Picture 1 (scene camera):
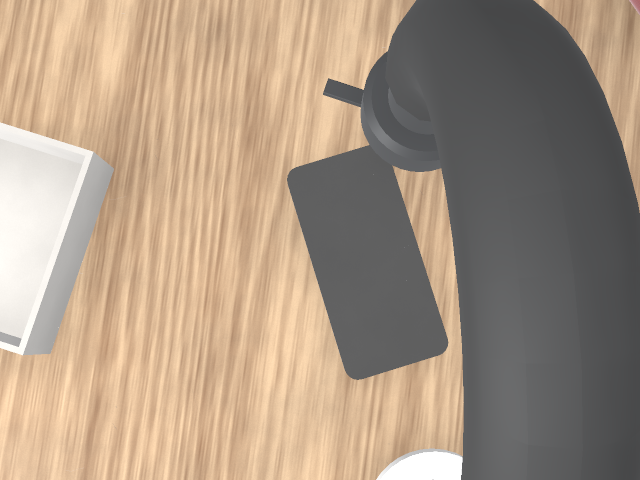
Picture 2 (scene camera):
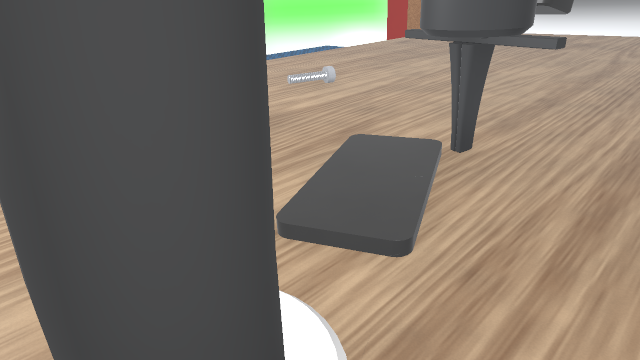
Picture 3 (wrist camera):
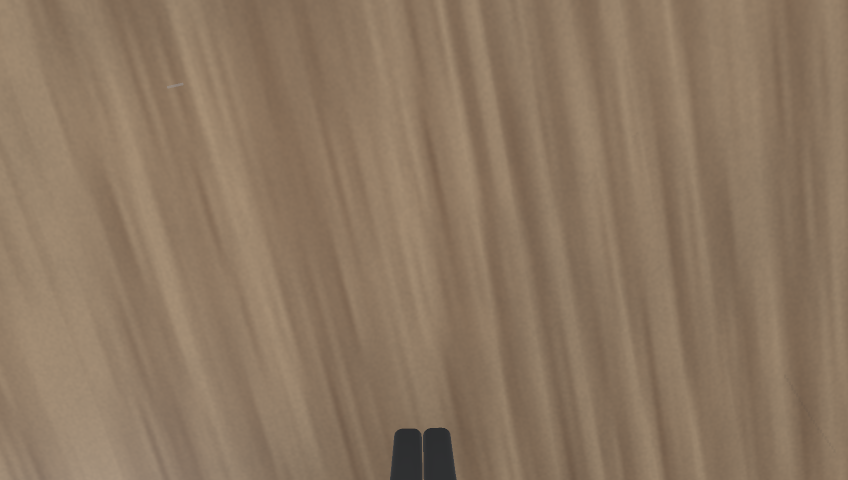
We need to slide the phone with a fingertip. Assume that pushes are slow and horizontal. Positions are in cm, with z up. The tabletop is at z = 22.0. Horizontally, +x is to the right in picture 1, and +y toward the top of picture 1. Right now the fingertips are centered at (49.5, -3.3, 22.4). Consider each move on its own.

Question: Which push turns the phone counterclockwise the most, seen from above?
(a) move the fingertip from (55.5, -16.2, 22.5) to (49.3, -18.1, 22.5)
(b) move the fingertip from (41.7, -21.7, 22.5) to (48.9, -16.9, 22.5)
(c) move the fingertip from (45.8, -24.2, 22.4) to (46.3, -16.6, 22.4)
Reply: (b)

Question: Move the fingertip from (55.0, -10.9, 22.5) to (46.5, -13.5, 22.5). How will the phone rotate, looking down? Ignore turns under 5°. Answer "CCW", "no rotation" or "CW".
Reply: CW

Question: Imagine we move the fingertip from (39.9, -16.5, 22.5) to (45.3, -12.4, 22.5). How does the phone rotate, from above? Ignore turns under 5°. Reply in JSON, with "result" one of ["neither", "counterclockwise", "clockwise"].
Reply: {"result": "neither"}

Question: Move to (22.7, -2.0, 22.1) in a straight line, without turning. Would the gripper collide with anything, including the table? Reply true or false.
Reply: true

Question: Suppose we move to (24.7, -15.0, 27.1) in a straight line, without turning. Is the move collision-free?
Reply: No.

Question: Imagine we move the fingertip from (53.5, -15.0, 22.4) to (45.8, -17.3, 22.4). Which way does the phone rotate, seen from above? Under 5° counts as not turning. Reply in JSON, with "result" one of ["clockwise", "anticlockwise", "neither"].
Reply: {"result": "clockwise"}

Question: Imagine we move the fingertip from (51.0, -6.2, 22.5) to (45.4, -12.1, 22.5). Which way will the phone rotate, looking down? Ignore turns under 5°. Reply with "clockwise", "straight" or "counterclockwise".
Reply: counterclockwise

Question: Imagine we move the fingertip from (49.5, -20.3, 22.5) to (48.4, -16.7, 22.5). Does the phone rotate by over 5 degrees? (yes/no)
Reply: no

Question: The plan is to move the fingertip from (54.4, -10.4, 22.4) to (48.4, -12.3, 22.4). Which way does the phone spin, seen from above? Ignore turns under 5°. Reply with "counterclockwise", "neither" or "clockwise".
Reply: clockwise

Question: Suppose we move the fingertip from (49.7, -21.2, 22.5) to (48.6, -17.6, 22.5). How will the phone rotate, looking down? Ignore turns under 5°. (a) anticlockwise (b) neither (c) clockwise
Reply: b

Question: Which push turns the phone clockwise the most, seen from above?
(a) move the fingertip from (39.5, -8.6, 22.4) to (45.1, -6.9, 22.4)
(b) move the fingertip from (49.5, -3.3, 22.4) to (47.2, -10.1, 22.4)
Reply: (a)

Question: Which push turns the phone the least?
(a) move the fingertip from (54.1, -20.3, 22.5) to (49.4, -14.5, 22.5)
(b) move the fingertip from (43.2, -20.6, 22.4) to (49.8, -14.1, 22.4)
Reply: (a)
